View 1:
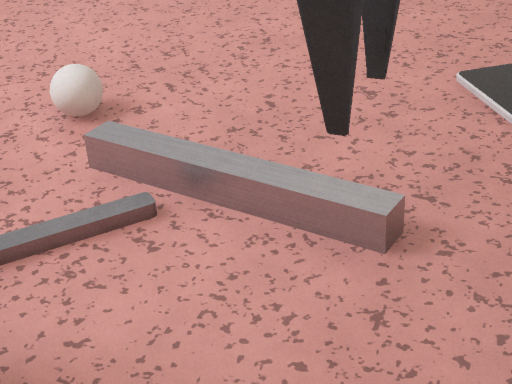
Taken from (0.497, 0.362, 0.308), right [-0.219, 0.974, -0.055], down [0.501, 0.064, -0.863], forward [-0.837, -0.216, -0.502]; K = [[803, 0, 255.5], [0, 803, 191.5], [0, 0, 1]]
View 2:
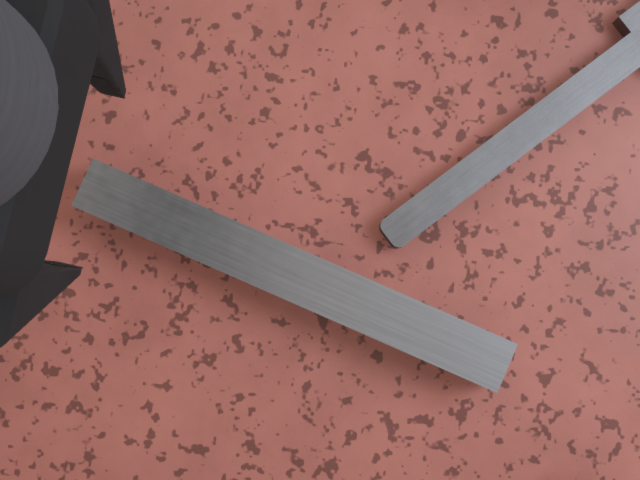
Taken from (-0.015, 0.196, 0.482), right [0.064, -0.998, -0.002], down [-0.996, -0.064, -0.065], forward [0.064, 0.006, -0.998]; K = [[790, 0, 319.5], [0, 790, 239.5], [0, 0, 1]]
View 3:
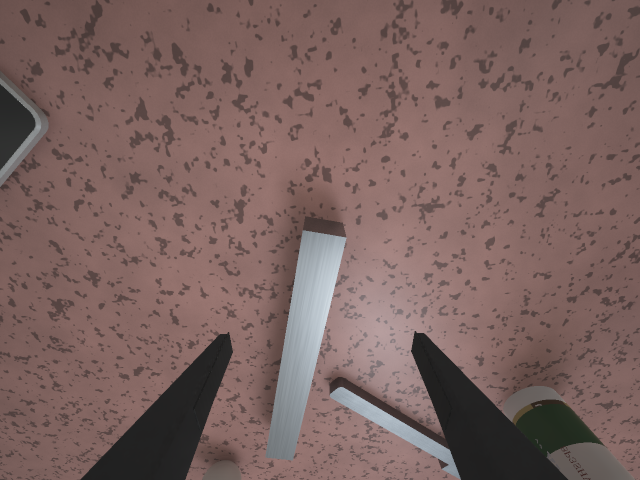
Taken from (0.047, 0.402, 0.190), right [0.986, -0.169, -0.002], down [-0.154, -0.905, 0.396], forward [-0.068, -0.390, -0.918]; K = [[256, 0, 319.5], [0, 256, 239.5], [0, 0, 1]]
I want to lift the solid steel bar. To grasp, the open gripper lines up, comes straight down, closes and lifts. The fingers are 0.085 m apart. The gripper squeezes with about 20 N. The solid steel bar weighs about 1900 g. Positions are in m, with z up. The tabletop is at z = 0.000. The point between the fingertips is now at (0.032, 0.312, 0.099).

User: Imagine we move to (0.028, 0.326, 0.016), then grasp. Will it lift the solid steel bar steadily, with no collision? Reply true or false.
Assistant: false
